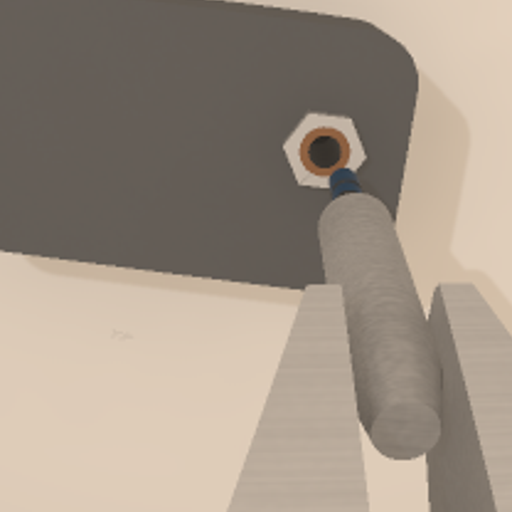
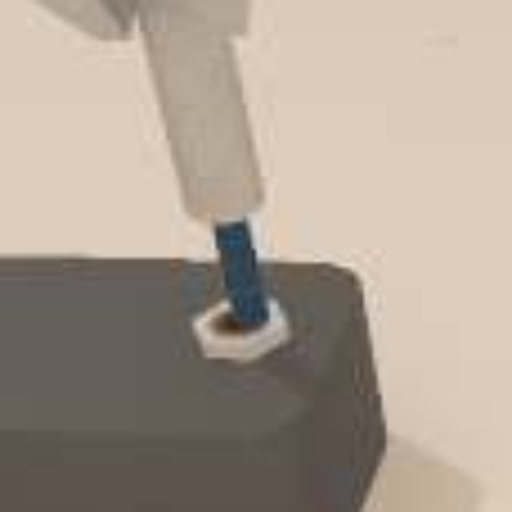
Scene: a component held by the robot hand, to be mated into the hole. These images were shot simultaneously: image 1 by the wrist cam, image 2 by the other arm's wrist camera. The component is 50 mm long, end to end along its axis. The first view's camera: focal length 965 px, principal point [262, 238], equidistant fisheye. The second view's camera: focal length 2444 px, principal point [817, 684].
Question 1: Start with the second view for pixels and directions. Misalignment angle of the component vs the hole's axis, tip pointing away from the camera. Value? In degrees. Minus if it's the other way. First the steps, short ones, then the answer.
Tip at [252, 320]
30 mm back along its center line: [189, 50]
If it were straight, that would be at [193, 32]
The difference has a component of 15.3 px toward the camera
At about 4.67 px/mm, that's 15.3 / 4.67 = 3.3 mm
Its rear end leans asin(3.3 / 30) = 6° that way, so its tip points away from the camera
Final answer: 6
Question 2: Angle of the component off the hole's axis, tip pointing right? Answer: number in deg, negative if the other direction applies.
1
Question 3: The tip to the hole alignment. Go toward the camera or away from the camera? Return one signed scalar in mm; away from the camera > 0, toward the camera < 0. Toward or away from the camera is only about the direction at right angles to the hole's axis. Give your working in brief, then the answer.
The second view: tip at [252, 320], hole at [239, 322]
The first view: tip at [343, 180], hole at [324, 151]
Let g be the gap along the axis, d the offset away from the second view's camera, and s the offset to the right in the second view
s ≈ 1.3 mm
In the second view it looks -0.1 mm out along the axis: 0.87 g + 0.5 d = -0.1
In the first view it looks 3.8 mm out along the axis: 0.22 g - 0.97 d + 0.08 s = 3.8
Solving: g = 1.8 mm, d = -3.4 mm
Final answer: 3.4
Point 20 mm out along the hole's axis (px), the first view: [339, 195]
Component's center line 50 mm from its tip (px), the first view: [405, 431]
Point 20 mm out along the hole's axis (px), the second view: [201, 138]
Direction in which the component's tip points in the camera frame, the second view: [0.02, 0.70, 0.72]
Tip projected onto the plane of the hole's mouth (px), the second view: [255, 336]
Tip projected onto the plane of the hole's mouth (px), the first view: [341, 176]
